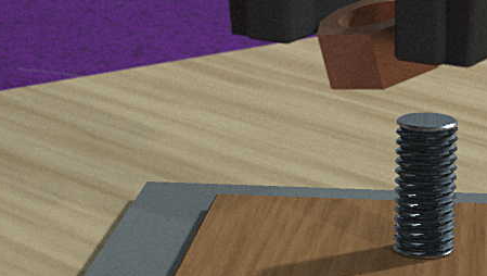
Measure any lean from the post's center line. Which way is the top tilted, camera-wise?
Toward the camera.

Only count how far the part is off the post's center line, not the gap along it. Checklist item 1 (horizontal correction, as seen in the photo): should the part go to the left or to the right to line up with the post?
Right

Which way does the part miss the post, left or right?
left

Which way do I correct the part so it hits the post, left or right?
right

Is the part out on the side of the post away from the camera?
No

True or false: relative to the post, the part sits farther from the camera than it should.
False

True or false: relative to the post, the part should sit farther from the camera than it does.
True

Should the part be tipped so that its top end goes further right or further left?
right

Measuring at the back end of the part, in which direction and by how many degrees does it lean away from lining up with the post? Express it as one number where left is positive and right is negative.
+14°
